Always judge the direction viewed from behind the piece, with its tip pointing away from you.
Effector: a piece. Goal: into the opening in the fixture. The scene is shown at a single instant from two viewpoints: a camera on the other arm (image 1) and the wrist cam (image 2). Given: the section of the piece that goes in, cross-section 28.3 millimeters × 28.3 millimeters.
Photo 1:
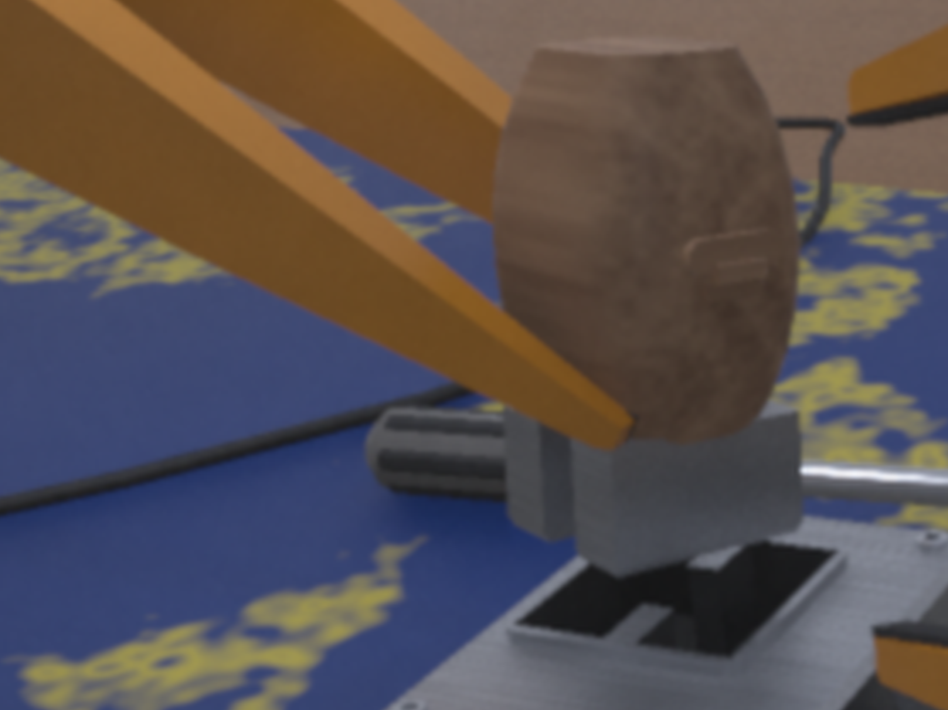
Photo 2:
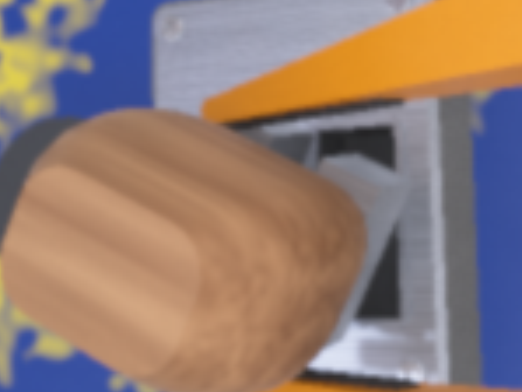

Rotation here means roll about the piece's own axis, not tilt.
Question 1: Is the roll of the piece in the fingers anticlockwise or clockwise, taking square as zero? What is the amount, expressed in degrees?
Clockwise, 29°
